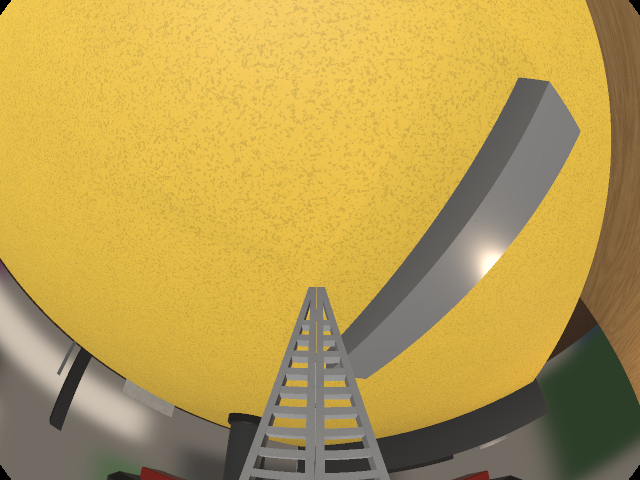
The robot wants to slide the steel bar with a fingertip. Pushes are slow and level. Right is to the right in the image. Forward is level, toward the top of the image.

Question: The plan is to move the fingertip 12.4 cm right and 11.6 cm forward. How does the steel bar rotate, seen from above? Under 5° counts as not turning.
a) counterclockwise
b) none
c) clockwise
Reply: c
